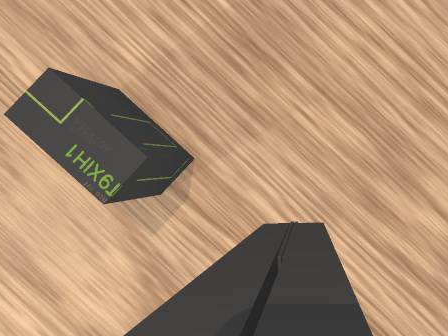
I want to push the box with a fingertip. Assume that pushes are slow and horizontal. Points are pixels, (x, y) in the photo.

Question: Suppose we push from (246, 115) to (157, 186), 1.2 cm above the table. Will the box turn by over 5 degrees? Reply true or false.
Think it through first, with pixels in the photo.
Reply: In the photo, it goes mostly left.
The center of mass is at (112, 139). Projected to the push's height, it's at (131, 141).
The push's line passes below the center of mass.
Pushing left, below the center of mass, turns it clockwise.
Answer: true
